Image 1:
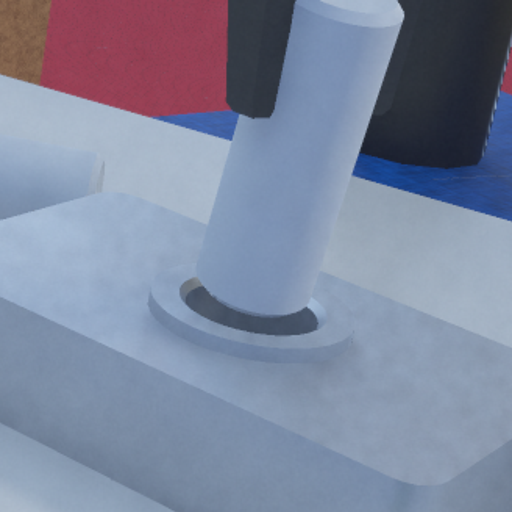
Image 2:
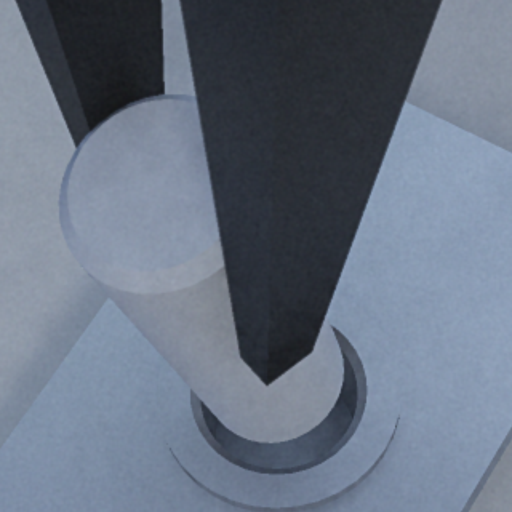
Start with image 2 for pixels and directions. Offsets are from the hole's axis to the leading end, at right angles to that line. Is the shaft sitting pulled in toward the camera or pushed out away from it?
Pushed out away from the camera, 1.2 mm.
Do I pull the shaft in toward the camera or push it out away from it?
Pull it in toward the camera, 1.2 mm.
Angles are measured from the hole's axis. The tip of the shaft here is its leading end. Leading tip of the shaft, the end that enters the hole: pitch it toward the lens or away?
Toward the lens
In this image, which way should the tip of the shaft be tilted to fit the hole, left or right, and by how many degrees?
Left, 9 degrees
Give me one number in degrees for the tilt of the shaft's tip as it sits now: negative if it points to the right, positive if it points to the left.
-9°
